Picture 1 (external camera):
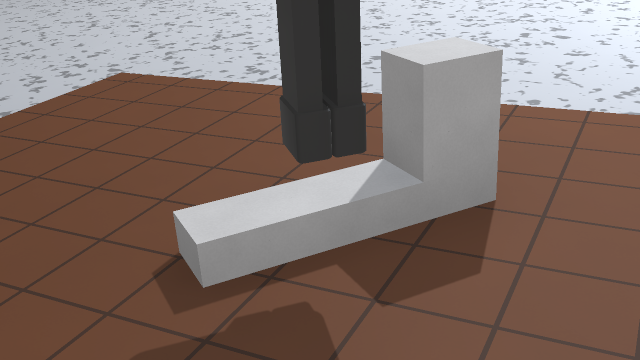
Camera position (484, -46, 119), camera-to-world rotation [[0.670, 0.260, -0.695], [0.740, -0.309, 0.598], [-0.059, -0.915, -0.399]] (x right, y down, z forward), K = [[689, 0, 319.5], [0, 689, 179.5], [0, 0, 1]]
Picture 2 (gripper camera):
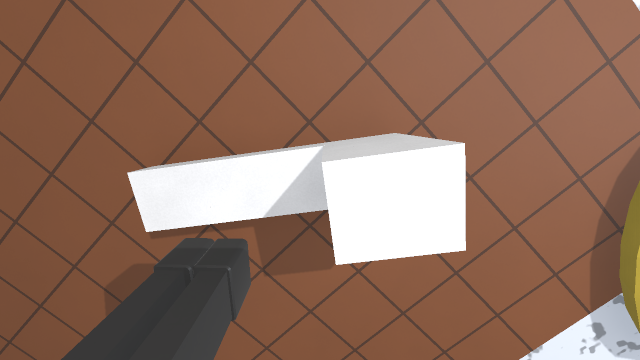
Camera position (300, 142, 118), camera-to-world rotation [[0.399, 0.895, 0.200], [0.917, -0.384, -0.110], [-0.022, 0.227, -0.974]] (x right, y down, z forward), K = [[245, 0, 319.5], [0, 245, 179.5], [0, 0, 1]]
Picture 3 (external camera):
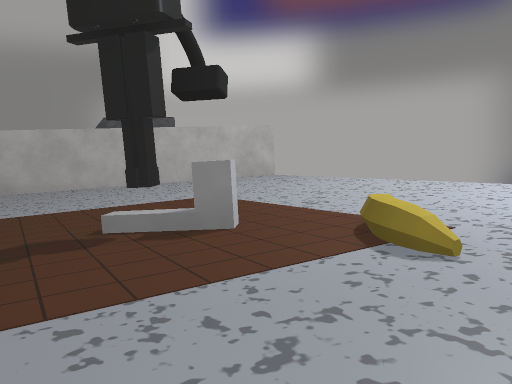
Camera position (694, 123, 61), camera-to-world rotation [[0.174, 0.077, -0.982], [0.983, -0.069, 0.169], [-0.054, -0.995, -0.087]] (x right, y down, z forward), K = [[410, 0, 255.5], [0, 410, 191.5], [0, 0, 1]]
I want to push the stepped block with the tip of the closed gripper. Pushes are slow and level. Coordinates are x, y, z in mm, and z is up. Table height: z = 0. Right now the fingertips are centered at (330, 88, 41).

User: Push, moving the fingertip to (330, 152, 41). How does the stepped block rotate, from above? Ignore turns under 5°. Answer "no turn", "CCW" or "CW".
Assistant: CCW

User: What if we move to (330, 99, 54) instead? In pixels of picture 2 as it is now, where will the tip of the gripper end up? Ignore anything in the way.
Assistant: (230, 275)

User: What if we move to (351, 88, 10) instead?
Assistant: (265, 263)
